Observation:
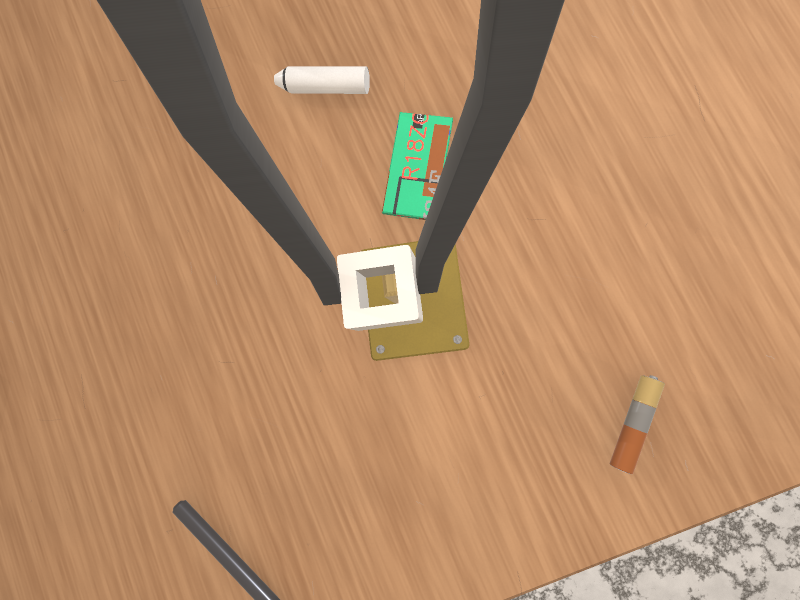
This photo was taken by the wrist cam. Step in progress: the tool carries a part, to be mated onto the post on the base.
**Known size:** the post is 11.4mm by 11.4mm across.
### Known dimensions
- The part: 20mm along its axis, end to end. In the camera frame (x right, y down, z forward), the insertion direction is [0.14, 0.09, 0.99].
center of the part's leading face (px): [385, 292]
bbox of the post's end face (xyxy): [384, 271, 405, 292]
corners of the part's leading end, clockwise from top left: [348, 264], [415, 254], [423, 322], [355, 331]
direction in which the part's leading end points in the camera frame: [0.14, 0.10, 0.99]
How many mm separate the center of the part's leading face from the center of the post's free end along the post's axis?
Unclear when looking along the axis: about 0 to 18 mm. A look from the side would settle it.
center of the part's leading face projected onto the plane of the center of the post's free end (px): [385, 292]
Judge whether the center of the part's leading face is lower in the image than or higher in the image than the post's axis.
lower
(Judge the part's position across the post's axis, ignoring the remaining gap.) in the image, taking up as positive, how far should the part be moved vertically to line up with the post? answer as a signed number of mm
+4.7 mm
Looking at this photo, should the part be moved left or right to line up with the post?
It should be moved right.
